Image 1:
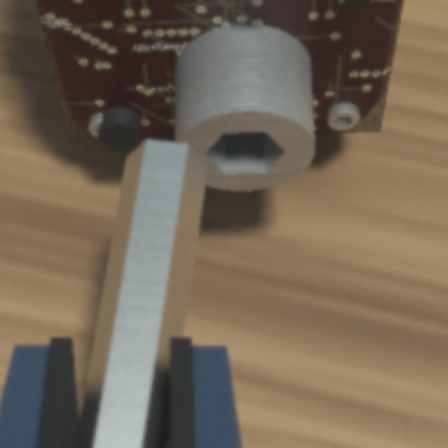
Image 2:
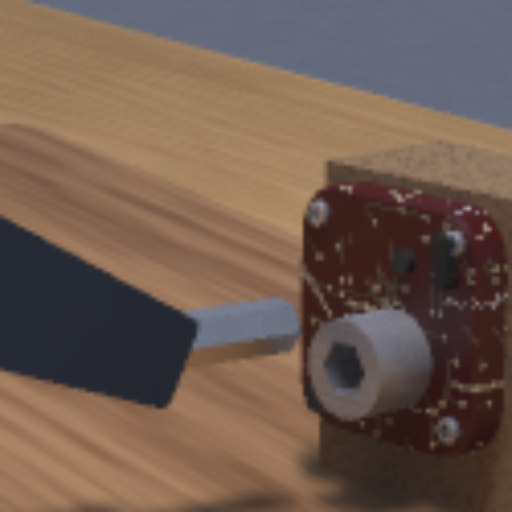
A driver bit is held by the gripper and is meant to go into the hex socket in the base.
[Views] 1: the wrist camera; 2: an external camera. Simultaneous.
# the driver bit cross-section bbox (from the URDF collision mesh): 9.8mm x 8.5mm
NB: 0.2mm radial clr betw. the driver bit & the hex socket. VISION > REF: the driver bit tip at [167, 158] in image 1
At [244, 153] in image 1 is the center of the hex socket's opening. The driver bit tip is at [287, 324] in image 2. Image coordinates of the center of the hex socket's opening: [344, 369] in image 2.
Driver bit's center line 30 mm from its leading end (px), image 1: [130, 389]
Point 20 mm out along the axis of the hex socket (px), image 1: [248, 295]
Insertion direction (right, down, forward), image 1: [0.00, -0.93, 0.36]
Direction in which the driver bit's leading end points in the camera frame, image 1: [0.14, -0.93, 0.35]
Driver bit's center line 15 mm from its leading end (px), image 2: [216, 334]
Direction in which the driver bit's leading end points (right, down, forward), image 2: [0.82, -0.08, 0.57]
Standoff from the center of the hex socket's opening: 5.0 mm
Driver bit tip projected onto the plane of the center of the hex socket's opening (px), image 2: [307, 319]
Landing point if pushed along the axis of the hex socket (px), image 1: [168, 122]

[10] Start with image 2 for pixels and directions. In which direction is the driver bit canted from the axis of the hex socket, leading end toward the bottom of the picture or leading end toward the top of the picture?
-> Down

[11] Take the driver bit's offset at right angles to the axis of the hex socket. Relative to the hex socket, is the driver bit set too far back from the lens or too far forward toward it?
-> Too far back from the lens, 6.4 mm.

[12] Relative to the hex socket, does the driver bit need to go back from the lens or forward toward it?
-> Forward toward the lens, 6.4 mm.

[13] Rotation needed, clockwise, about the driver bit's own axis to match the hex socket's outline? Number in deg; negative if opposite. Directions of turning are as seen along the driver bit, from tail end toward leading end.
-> -4

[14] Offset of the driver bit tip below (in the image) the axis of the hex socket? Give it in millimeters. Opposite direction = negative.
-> -9.7

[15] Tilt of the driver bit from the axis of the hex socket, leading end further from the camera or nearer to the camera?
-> Nearer

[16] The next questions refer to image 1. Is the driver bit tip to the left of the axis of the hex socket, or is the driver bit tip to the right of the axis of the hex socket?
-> Left

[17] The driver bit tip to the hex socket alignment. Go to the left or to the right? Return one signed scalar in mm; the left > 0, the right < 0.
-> -9.5
